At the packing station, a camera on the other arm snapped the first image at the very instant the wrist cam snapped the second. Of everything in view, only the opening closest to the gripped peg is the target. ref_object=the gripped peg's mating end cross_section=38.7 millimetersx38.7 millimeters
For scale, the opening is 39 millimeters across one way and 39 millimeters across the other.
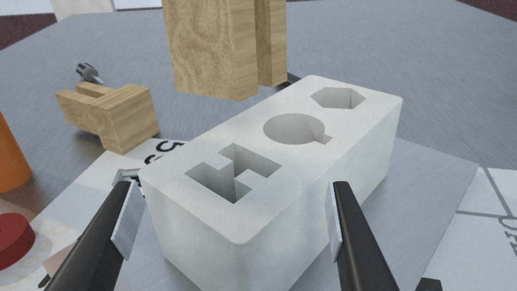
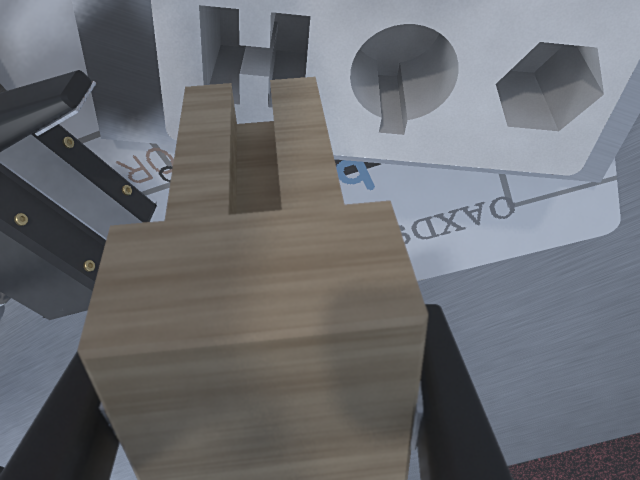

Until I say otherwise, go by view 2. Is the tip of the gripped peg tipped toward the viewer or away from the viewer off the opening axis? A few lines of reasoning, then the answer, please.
If it were straight, the gripped peg would be seen about 37° from end-on
It's seen about 30° from end-on
Its back end leans 37 - 30 = 7° toward the viewer, so its tip points away from the viewer
Final answer: away
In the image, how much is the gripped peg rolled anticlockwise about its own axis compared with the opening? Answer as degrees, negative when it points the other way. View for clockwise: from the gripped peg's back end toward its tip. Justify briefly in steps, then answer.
Across its tip, its midline runs from (196, 143) to (317, 133)
Matched to the opening, that would run from (195, 137) to (317, 139)
So it's rolled about 7° anticlockwise
Final answer: 7
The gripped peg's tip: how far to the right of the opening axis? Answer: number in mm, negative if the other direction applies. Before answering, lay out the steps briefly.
Tip at (257, 138), opening at (254, 61)
Gap along the axis ≈ 47.7 mm
Pushed straight in, it lands at (269, 62)
Its miss has a component of 15.5 px to the right
Scale that way ≈ 2.71 px/mm
Offset = 15.5 / 2.71 = 5.7 mm
Final answer: 5.7
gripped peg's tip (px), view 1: (232, 85)
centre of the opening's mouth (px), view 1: (233, 169)
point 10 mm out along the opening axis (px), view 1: (231, 154)
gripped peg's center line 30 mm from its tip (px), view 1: (227, 20)
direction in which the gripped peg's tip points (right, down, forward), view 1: [0.05, 0.91, 0.41]
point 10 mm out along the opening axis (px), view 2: (251, 75)
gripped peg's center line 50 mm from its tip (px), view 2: (262, 239)
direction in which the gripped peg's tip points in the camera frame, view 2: [-0.10, -0.64, 0.76]
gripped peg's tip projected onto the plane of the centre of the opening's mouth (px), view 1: (240, 164)
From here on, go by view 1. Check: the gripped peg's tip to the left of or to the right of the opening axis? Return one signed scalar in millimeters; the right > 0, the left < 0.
4.1
